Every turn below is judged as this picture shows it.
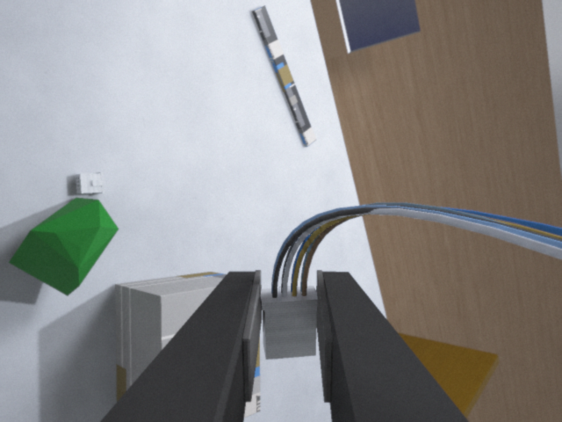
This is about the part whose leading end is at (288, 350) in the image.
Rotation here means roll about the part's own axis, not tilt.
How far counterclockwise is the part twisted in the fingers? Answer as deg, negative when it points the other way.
9
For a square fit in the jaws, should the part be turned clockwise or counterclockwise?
clockwise
